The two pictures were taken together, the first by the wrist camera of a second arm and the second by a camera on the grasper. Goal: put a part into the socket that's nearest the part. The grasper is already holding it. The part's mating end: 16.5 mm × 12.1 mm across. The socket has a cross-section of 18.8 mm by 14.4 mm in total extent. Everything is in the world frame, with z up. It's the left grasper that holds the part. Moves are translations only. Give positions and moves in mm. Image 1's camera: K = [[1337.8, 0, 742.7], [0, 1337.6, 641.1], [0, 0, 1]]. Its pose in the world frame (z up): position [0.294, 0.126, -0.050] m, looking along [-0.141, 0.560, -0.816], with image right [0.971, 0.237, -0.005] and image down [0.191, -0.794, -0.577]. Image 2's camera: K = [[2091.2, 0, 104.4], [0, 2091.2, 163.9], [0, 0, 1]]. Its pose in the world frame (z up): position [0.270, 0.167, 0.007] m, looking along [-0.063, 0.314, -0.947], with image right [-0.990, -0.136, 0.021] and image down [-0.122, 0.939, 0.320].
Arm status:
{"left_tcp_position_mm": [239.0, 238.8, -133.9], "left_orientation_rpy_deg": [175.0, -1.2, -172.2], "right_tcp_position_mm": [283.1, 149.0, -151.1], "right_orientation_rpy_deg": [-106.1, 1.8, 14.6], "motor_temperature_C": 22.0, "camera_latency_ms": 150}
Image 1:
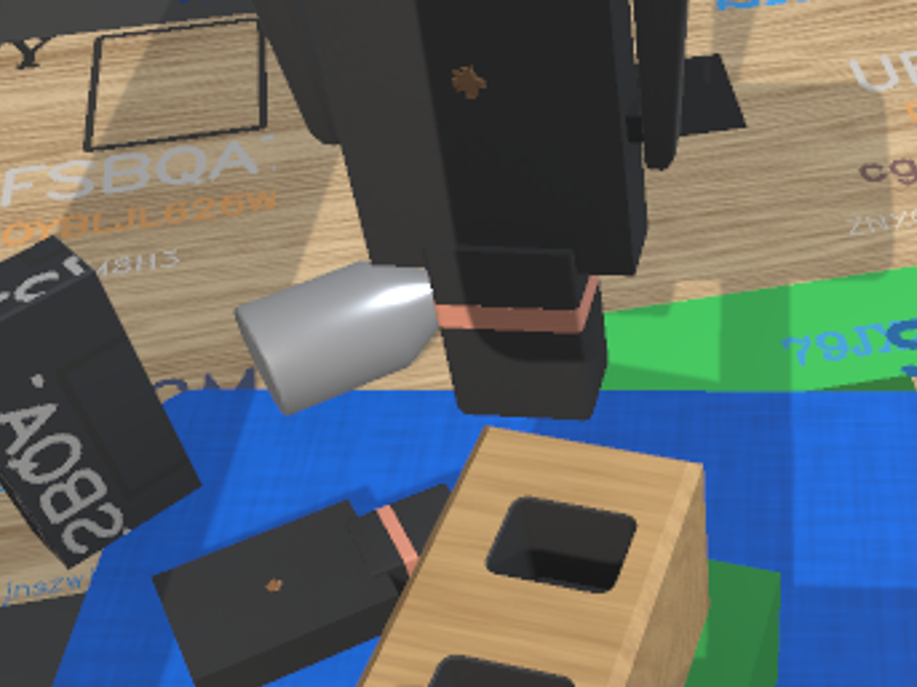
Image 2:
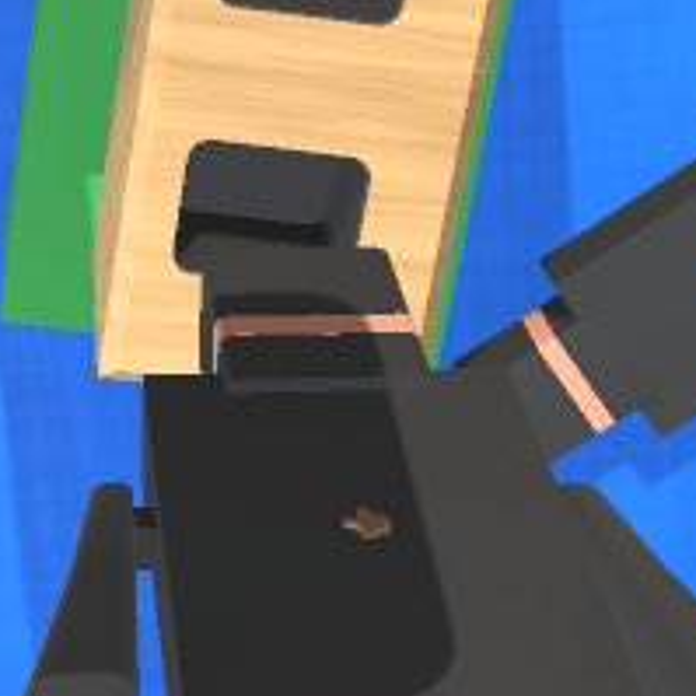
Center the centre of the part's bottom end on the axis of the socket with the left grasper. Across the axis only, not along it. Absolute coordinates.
[236.7, 243.0, -133.9]
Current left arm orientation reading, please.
[175.0, -1.2, -172.2]
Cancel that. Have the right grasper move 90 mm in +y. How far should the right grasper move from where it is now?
[0.0, 90.0, 0.0]
